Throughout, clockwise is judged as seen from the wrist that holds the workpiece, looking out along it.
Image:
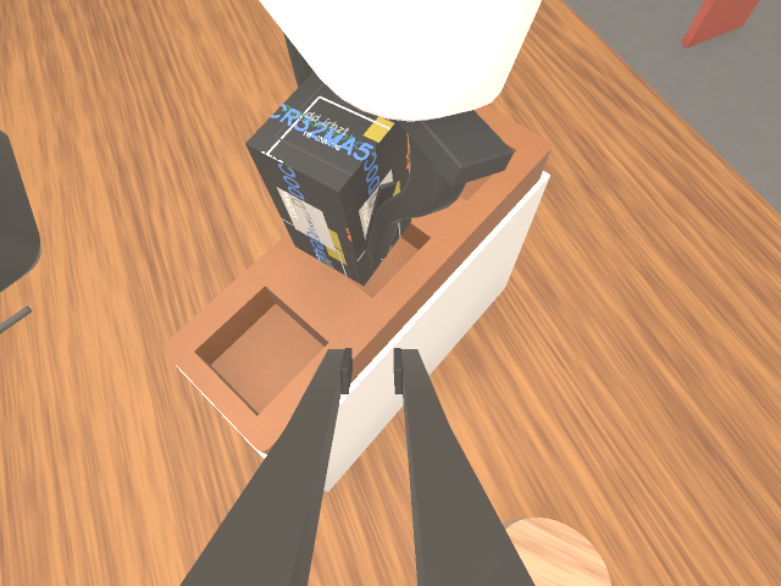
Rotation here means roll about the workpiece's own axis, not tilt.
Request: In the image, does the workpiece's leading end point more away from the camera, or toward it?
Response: Away

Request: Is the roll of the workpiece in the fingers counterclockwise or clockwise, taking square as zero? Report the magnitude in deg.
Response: 25.5° counterclockwise
